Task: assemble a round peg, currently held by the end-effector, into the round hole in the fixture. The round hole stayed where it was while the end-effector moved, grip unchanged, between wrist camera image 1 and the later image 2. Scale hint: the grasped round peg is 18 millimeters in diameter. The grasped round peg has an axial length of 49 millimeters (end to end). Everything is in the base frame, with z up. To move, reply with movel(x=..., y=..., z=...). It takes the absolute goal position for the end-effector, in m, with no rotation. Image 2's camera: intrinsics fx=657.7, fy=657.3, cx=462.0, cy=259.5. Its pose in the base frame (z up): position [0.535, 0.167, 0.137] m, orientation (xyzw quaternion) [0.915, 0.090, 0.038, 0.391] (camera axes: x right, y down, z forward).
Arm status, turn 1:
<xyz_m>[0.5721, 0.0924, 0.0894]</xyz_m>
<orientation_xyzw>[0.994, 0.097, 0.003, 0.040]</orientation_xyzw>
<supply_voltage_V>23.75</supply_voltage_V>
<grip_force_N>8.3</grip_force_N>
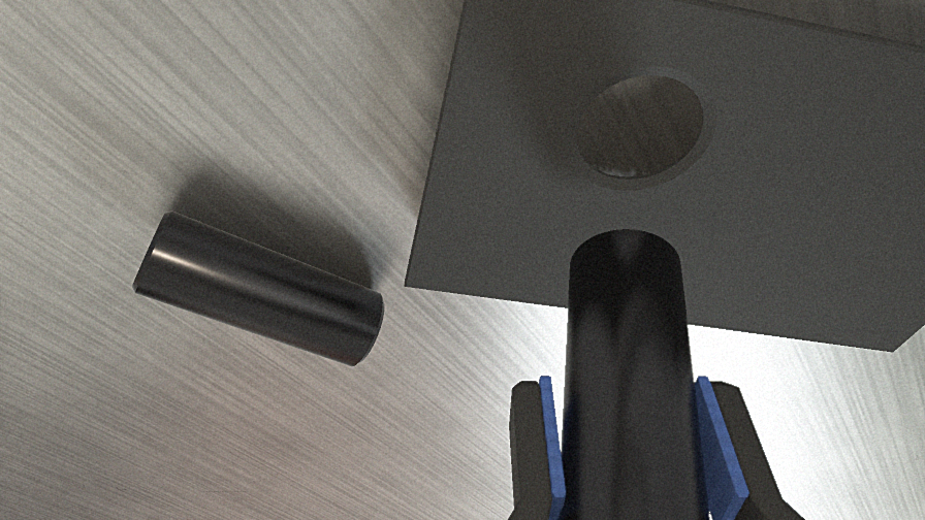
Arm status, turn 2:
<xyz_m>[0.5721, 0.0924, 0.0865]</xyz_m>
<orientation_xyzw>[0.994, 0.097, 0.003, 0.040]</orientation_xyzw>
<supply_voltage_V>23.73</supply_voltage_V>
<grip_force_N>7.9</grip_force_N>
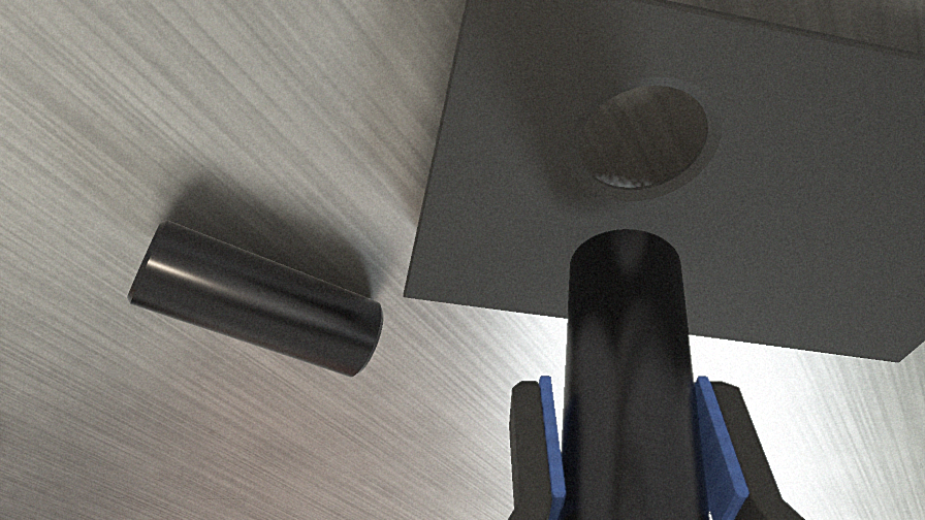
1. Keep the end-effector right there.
movel(x=0.5721, y=0.0924, z=0.0865)
